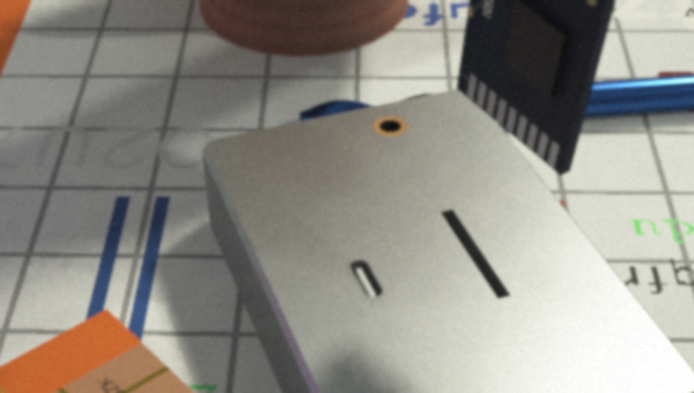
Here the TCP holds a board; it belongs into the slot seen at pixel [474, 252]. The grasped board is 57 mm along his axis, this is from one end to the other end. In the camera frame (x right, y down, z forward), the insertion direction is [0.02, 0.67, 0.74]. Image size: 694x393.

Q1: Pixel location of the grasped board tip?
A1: (511, 129)
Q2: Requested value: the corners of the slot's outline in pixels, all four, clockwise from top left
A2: (440, 212), (452, 209), (511, 295), (497, 299)
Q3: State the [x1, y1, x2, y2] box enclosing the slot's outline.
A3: [440, 209, 511, 299]
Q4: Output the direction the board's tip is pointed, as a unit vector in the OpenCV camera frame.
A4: [-0.02, 0.61, 0.79]
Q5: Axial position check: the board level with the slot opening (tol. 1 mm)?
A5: no
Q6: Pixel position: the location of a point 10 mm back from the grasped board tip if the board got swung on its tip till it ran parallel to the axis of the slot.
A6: (520, 60)
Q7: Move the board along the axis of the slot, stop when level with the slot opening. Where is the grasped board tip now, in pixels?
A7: (490, 281)
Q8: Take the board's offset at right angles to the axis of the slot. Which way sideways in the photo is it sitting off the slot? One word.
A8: right
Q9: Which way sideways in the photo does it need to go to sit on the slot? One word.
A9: left
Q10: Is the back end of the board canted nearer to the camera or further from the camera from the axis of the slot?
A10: nearer
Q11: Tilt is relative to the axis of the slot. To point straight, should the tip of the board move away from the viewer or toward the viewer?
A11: toward
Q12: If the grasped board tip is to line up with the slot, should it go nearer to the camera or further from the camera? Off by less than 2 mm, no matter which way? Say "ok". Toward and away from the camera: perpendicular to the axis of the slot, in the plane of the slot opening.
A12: further
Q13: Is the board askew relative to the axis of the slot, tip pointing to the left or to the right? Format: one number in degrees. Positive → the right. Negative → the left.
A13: -3
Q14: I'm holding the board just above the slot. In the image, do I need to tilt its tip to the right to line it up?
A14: Yes
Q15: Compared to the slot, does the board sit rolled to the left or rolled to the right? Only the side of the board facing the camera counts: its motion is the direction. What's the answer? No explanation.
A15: right
